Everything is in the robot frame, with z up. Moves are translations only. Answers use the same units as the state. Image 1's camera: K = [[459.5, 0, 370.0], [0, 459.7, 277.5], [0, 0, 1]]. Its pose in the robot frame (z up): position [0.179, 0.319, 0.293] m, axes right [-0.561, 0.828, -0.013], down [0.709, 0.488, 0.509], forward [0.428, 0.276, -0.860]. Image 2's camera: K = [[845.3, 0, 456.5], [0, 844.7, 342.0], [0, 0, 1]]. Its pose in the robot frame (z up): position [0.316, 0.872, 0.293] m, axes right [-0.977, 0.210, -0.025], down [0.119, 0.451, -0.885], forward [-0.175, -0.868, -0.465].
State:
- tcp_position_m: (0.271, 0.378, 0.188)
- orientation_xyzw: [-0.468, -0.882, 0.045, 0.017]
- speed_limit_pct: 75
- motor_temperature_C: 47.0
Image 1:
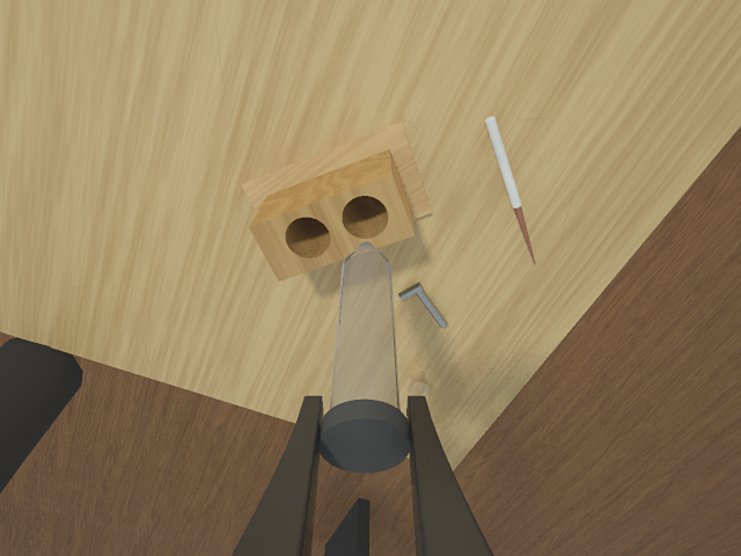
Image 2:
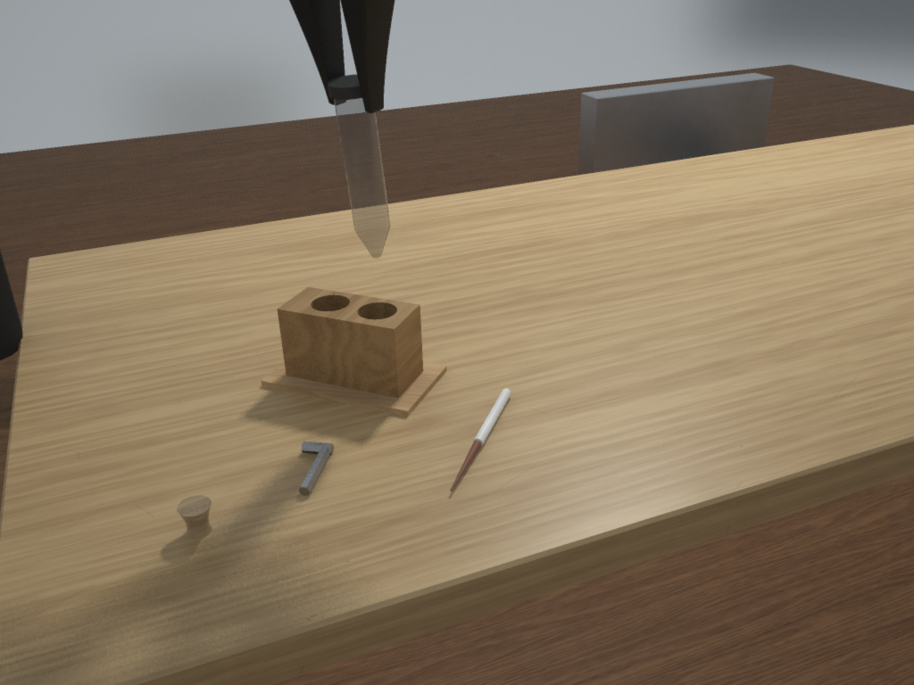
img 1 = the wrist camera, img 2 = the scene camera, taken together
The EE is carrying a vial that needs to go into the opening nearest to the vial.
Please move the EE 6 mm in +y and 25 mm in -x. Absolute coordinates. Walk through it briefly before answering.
Now at (0.271, 0.378, 0.188)
Move by (-0.025, 0.006, 0.000)
x: 0.271 - 0.025 = 0.246
y: 0.378 + 0.006 = 0.384
z: 0.188 + 0.000 = 0.188
=> (0.246, 0.384, 0.188)

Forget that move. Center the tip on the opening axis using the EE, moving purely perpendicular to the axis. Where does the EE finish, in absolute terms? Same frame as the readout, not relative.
(0.273, 0.377, 0.188)
